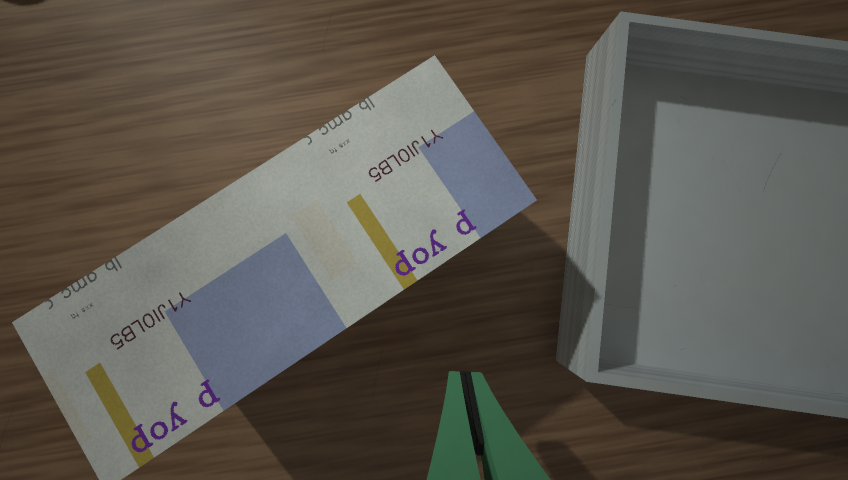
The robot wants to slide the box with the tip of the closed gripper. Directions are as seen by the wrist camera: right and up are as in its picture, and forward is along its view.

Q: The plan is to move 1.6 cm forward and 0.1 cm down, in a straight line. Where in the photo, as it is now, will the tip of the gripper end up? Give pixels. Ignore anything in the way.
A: (459, 362)

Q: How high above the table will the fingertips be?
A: 2.6 cm

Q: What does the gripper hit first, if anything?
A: Nothing
